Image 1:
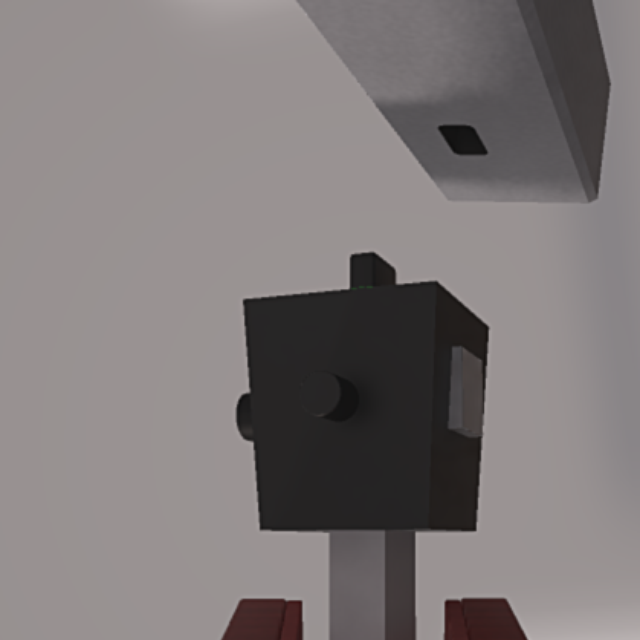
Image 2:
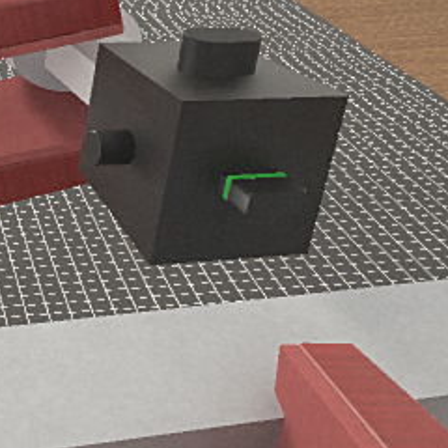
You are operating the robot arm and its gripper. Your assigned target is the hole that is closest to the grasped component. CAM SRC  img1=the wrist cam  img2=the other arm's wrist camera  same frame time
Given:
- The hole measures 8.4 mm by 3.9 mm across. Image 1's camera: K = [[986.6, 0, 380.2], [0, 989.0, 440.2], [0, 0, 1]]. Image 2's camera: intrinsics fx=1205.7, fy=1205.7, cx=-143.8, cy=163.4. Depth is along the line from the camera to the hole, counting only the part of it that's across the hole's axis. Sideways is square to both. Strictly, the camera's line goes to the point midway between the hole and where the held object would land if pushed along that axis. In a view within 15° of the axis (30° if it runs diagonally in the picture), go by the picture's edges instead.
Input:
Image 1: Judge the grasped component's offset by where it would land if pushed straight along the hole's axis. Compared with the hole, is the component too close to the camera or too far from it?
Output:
Too close

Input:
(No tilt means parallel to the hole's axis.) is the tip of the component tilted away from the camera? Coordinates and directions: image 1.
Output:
yes

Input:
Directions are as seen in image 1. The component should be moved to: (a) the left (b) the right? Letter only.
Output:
b

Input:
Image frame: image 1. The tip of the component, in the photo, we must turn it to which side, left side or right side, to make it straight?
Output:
right
